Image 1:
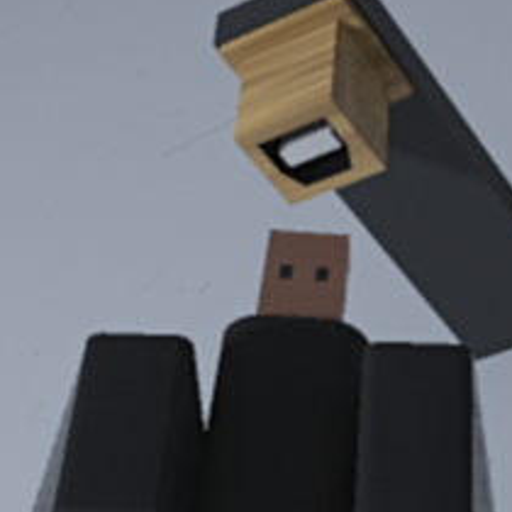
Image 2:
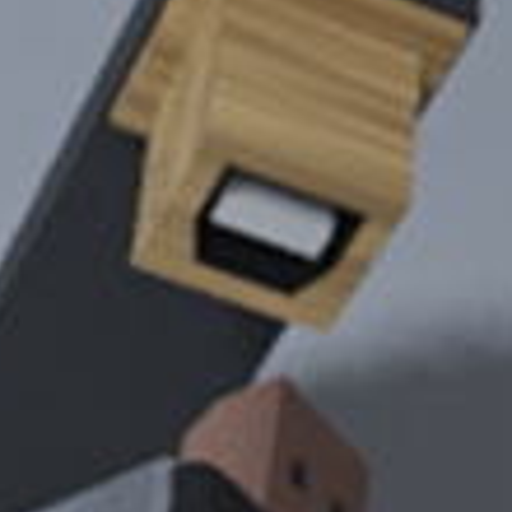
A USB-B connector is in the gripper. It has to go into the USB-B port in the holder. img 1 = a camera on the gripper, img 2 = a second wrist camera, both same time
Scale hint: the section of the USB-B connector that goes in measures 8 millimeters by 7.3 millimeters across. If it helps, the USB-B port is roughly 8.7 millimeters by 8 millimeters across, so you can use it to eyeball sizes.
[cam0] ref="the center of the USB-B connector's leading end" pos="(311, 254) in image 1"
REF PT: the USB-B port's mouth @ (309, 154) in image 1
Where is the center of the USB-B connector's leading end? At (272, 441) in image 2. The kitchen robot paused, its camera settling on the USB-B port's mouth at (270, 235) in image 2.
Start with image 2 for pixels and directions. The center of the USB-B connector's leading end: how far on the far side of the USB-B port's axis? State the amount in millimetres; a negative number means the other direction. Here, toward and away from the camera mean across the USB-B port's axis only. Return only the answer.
0
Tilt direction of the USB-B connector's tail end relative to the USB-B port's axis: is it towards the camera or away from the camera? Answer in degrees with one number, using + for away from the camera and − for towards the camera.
-1.6
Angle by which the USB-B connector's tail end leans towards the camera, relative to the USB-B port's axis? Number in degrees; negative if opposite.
1.6
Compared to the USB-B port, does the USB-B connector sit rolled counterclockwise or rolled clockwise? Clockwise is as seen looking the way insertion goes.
Clockwise
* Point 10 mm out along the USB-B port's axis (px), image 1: (303, 221)
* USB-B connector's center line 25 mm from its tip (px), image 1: (281, 458)
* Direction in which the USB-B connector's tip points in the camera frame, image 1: [0.08, -0.77, 0.64]
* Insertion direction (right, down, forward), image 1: [0.03, -0.76, 0.65]
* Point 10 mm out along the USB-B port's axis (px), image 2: (257, 363)
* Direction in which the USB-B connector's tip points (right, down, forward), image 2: [0.06, -0.74, 0.67]
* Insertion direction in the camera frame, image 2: [0.03, -0.76, 0.65]
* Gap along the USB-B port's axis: 15 mm
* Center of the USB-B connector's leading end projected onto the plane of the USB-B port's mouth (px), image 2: (291, 243)
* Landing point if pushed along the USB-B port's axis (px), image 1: (319, 150)
